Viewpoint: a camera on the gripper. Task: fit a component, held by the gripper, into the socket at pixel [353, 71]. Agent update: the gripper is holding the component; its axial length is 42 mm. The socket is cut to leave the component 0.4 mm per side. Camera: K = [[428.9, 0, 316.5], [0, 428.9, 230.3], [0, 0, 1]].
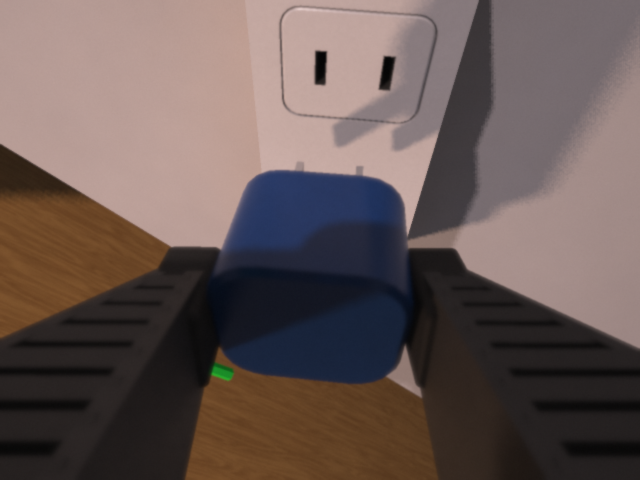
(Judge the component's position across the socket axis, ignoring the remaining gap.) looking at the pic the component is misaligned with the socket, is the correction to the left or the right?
to the right

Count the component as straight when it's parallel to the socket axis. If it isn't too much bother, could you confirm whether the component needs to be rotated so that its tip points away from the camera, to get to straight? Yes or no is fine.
No

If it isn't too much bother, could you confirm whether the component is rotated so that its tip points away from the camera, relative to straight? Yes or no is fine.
Yes

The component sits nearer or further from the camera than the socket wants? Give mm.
Further, 20.9 mm.
